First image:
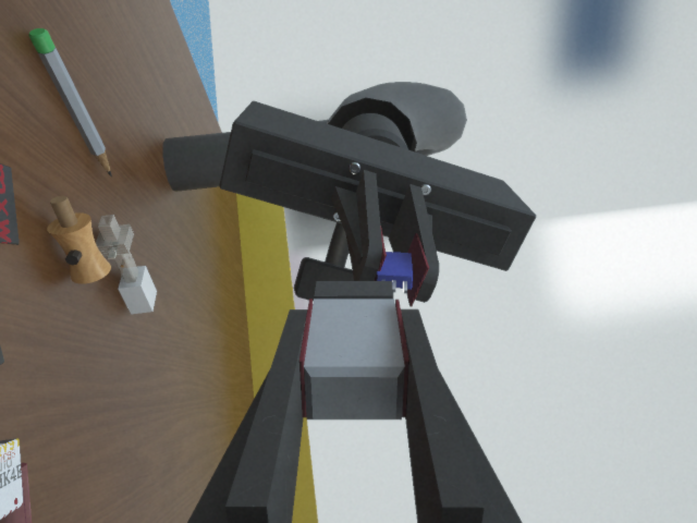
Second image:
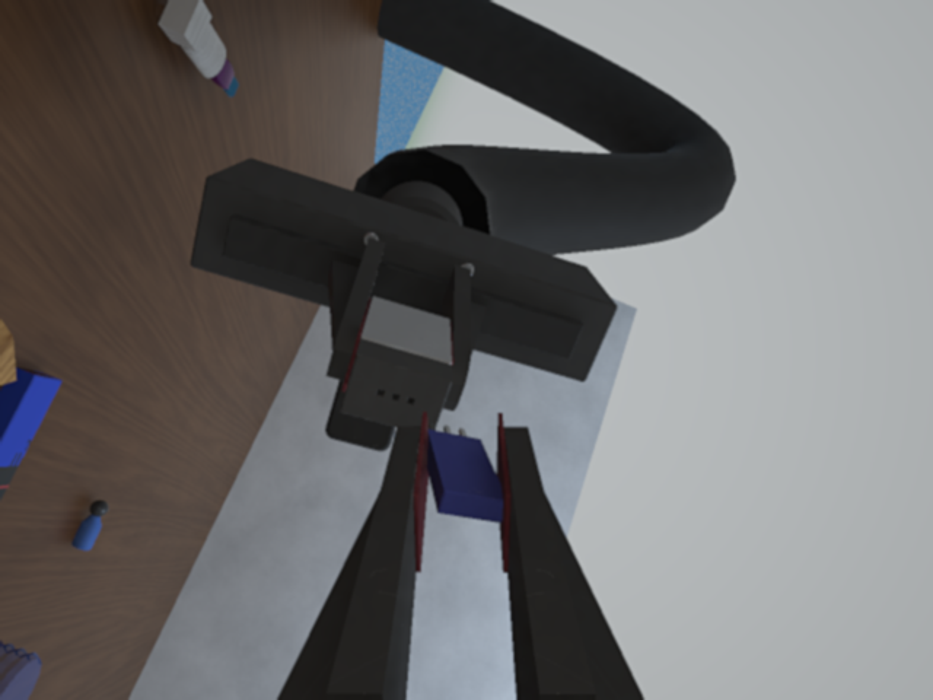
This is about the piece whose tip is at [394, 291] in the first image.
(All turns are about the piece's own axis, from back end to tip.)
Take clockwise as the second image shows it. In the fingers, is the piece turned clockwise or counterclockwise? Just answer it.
clockwise

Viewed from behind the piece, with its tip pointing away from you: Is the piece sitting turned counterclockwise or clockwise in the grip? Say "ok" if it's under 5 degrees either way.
clockwise

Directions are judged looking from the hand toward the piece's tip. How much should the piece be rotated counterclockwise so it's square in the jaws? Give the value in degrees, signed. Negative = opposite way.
15

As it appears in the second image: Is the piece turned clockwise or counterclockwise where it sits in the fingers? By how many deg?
clockwise, 15 degrees

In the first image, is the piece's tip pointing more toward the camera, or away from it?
toward
